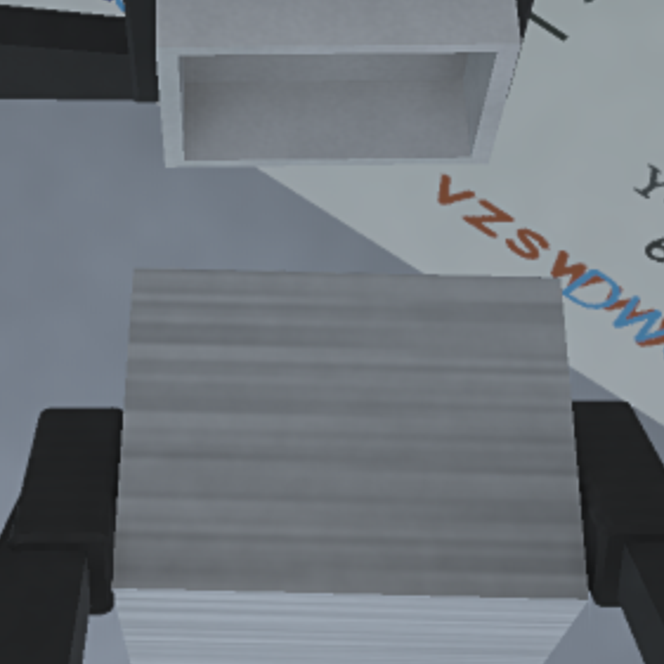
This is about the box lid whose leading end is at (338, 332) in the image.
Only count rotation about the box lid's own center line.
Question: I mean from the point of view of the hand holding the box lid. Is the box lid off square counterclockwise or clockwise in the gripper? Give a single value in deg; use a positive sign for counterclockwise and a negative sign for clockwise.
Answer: 0
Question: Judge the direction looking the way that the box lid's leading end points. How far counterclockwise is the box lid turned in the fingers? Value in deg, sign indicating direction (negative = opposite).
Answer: 0
